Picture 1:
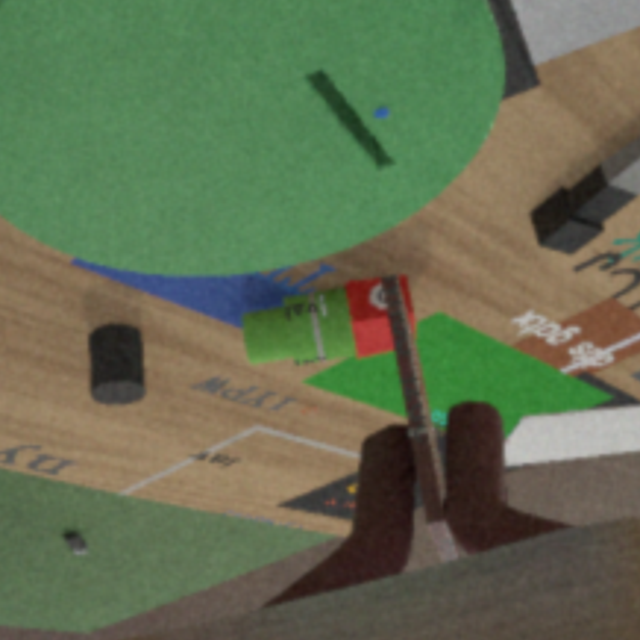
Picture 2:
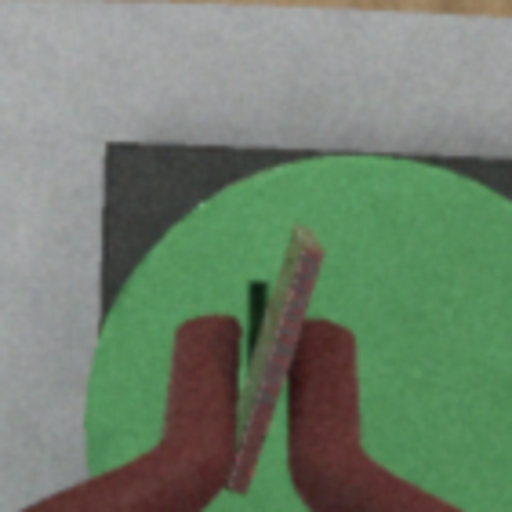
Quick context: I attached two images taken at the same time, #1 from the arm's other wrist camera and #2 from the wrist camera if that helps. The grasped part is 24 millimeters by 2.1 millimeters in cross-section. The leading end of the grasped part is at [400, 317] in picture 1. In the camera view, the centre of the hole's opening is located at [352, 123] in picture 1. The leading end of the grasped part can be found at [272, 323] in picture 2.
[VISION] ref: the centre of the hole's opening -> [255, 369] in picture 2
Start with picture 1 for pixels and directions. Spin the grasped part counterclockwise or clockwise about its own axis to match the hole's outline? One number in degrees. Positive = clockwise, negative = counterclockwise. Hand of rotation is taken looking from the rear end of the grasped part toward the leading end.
-15
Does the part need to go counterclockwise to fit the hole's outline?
Yes
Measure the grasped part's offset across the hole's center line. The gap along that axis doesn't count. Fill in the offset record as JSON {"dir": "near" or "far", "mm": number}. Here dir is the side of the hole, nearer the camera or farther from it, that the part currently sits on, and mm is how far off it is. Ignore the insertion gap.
{"dir": "far", "mm": 10}
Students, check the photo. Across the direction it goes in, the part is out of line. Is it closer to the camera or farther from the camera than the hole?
Farther
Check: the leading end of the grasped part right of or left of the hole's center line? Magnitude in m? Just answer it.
0.001 m right
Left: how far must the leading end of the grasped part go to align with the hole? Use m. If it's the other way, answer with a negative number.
0.001
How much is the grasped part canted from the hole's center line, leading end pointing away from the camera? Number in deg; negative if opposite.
0
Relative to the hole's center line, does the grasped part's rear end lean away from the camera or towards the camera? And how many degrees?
0°
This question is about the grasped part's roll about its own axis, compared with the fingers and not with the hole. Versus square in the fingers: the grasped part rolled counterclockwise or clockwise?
clockwise
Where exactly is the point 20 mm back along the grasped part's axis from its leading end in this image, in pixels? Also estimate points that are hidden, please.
[427, 455]
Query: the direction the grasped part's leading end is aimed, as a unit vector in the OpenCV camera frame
[-0.17, -0.87, 0.46]
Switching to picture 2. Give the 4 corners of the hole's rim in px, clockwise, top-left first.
[249, 282], [267, 282], [259, 453], [242, 452]
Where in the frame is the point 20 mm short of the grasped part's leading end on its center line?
[273, 351]
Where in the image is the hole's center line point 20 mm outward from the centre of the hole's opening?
[253, 398]
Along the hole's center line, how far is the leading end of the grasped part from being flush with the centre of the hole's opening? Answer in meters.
0.026 m
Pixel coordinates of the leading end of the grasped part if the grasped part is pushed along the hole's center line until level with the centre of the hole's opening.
[271, 295]
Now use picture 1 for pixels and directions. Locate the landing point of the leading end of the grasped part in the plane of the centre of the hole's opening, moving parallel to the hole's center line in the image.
[370, 164]
